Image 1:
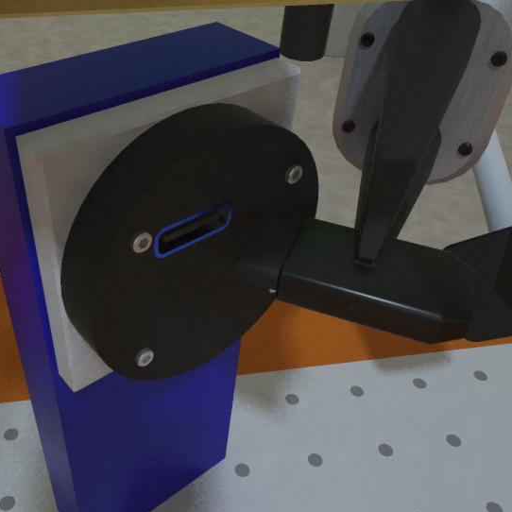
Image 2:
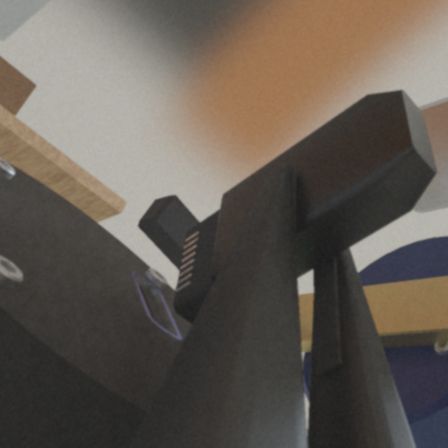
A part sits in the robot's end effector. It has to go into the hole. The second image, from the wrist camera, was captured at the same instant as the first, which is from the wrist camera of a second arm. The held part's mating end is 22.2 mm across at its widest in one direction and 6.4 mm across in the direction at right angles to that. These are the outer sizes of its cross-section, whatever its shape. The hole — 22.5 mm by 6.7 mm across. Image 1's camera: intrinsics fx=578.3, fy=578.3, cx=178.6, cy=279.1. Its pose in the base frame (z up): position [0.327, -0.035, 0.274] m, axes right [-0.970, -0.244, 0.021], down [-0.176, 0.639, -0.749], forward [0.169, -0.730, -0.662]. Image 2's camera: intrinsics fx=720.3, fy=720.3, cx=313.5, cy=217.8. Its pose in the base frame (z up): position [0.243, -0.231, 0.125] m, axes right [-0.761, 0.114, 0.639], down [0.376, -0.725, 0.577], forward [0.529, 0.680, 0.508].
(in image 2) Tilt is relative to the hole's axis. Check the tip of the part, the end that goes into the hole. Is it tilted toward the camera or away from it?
Away from it
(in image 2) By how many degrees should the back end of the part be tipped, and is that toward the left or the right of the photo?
13°, toward the left.
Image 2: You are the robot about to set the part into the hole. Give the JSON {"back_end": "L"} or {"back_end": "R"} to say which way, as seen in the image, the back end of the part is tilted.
{"back_end": "R"}
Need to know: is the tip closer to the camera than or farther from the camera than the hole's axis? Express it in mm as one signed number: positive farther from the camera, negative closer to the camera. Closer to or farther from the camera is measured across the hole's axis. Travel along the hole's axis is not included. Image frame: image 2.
-9.1
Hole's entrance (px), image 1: [194, 228]
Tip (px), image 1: [249, 245]
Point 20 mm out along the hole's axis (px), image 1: [249, 271]
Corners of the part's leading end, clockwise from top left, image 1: [264, 211], [261, 231], [233, 281], [235, 260]
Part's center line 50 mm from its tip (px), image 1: [463, 302]
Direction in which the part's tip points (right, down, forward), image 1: [-0.91, -0.27, 0.30]
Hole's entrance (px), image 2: [154, 303]
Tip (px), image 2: [191, 275]
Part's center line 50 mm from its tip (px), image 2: [412, 133]
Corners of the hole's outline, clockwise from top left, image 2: [132, 272], [156, 288], [179, 339], [152, 321]
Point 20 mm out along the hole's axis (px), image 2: [221, 229]
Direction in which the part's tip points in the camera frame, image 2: [-0.78, 0.49, 0.40]
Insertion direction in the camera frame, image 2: [-0.67, 0.74, 0.00]
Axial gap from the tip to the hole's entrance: 10.6 mm
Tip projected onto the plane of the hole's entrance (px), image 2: [153, 317]
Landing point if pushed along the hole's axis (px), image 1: [221, 224]
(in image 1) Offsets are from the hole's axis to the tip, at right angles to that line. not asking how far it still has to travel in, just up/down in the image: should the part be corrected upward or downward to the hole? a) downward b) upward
a
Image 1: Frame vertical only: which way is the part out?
Toward the top
